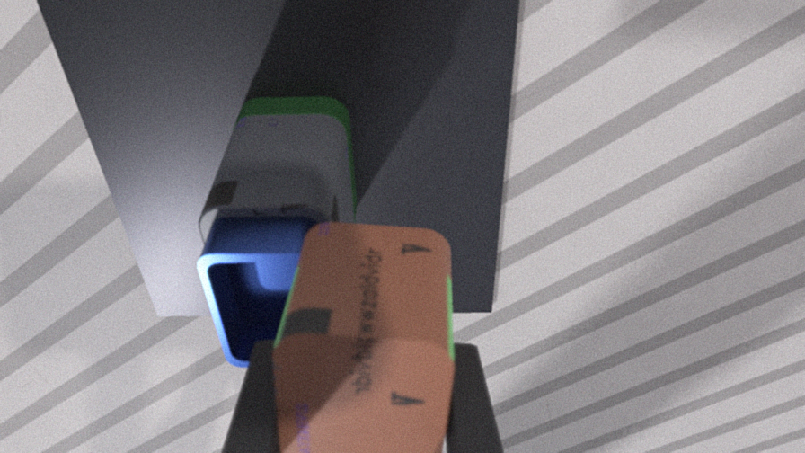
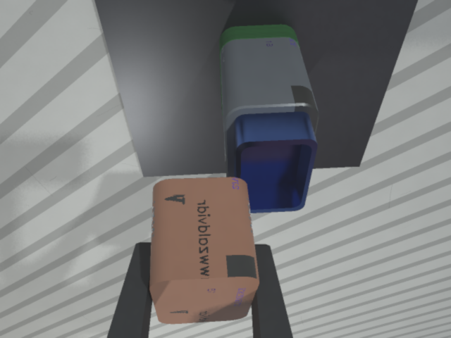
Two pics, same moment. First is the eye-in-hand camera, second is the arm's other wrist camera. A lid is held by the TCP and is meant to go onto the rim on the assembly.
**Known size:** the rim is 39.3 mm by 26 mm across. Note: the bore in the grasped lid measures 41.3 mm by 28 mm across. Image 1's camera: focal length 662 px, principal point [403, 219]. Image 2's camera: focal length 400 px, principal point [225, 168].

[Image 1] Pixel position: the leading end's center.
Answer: [375, 305]

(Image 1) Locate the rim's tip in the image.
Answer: [267, 315]

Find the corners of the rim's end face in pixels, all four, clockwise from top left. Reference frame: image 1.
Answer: [193, 254], [312, 253], [329, 366], [228, 367]

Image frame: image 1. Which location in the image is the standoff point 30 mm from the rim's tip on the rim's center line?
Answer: [242, 427]

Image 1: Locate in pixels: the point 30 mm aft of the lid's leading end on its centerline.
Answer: [362, 415]

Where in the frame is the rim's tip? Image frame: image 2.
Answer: [273, 180]

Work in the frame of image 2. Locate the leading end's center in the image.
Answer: [199, 211]

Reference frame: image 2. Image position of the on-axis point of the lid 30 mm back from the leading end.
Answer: [203, 296]

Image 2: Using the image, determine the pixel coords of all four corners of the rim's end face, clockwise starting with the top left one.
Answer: [236, 142], [319, 138], [303, 210], [236, 214]

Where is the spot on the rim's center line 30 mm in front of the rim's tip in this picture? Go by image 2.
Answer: [285, 257]

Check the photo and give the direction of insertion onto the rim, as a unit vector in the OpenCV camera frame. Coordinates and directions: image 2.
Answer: [-0.04, -0.75, 0.65]

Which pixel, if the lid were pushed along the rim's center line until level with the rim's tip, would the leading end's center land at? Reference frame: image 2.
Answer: [199, 199]

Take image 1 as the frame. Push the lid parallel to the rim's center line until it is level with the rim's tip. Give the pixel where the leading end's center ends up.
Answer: [376, 287]

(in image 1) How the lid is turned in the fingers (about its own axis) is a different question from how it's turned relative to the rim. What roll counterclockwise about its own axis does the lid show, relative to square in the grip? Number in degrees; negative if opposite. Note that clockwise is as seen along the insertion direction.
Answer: 0

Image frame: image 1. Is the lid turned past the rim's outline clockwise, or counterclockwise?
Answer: clockwise

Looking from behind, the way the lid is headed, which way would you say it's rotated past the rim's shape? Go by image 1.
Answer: Clockwise.

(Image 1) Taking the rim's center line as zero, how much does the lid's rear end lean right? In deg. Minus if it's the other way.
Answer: -3

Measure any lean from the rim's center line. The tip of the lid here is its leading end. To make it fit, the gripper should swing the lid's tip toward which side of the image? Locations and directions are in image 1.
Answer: Left

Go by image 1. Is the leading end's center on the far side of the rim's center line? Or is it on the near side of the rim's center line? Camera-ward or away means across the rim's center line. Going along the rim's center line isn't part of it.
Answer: Near side

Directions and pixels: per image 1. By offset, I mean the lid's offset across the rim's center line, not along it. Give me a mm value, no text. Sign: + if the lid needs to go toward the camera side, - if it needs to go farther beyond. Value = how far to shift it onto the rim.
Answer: -14

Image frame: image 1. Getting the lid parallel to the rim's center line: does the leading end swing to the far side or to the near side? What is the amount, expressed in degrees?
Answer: Near side, 5 degrees

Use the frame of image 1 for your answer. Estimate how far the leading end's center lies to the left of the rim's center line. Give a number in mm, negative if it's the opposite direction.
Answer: -24

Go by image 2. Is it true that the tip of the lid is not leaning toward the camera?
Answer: No

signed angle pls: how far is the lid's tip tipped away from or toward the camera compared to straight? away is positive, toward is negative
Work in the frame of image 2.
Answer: -6°

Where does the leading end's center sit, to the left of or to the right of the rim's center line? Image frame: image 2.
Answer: Left

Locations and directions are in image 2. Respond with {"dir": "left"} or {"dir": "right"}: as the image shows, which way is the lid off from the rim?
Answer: {"dir": "left"}
